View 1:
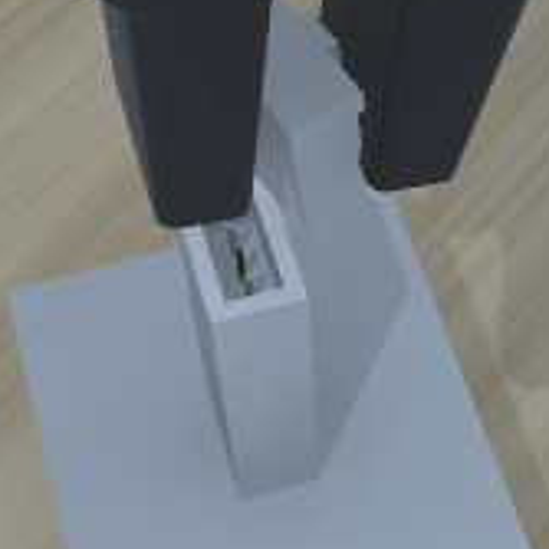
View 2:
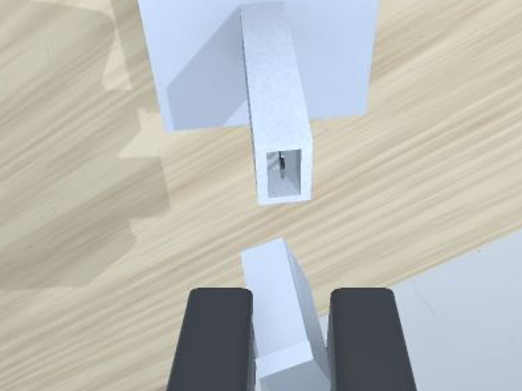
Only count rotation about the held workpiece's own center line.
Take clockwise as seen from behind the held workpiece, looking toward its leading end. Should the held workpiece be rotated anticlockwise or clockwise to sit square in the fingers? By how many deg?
17° clockwise
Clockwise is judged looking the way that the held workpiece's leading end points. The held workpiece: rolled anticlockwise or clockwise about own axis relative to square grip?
Anticlockwise
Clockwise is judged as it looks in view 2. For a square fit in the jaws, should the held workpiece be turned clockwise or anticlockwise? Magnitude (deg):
17° clockwise
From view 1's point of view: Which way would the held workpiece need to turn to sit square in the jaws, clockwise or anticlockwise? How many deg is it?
17° clockwise
